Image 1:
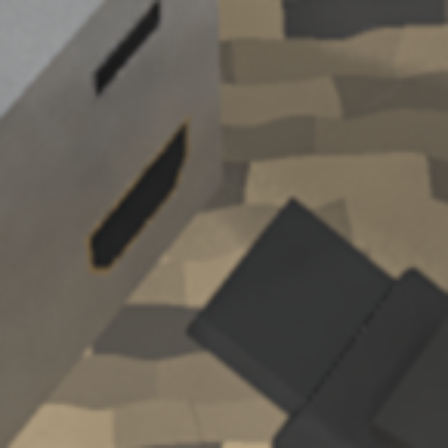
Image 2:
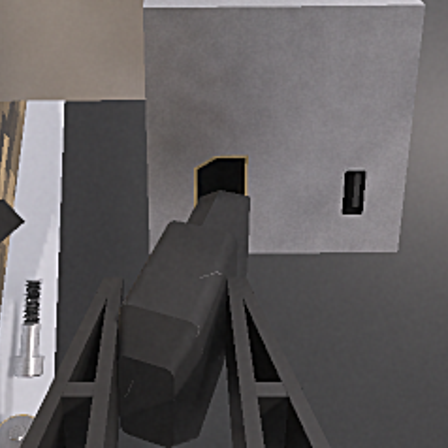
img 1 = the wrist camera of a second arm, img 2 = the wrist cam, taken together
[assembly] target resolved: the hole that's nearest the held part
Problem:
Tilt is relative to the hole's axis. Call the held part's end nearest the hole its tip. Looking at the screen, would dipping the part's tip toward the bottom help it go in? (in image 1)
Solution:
Yes
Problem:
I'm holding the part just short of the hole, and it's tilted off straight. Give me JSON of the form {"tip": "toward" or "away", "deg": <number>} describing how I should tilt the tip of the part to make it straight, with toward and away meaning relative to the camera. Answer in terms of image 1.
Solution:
{"tip": "away", "deg": 18.0}
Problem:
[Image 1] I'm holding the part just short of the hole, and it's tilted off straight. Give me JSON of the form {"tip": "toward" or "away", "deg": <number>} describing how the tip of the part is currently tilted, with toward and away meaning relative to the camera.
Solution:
{"tip": "toward", "deg": 18.0}
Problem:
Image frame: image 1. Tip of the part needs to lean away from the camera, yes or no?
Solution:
Yes
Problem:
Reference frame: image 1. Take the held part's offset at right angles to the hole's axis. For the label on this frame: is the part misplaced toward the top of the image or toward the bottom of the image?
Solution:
Bottom
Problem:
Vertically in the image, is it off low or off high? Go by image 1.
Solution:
Low
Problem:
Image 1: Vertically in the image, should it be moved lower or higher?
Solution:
Higher
